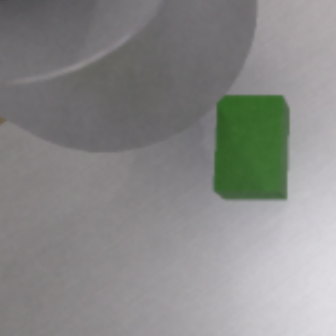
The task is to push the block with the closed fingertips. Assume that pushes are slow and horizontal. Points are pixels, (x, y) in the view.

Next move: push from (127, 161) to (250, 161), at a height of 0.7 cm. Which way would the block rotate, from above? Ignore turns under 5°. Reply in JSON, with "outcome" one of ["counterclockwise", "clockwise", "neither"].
{"outcome": "counterclockwise"}
